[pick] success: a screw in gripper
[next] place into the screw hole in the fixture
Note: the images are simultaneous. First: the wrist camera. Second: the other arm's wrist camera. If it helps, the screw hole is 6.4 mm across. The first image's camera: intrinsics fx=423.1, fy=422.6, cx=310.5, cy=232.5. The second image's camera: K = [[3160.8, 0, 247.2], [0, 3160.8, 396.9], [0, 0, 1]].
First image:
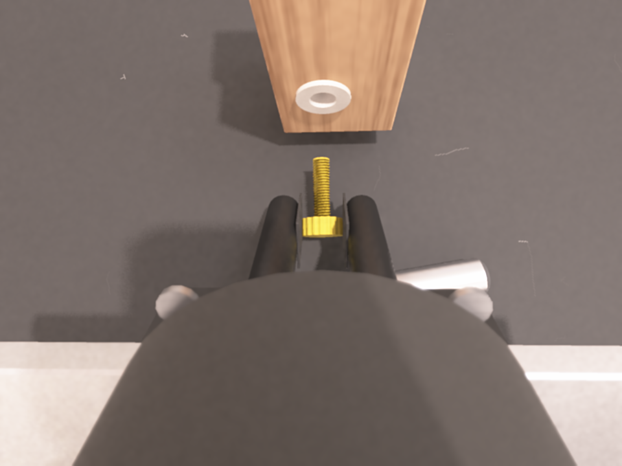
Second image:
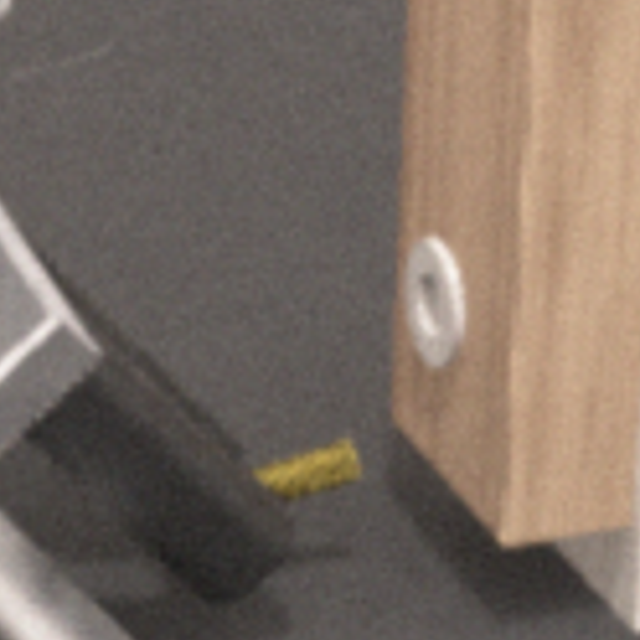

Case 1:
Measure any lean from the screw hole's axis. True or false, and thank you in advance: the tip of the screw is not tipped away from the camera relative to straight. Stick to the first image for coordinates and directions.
True

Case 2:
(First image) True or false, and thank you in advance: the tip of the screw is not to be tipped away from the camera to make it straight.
False

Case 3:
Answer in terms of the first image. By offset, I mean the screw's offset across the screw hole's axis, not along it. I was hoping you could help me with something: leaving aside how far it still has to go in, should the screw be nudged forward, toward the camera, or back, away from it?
forward

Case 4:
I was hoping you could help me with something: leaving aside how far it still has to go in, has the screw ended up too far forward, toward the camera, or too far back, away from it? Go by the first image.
back
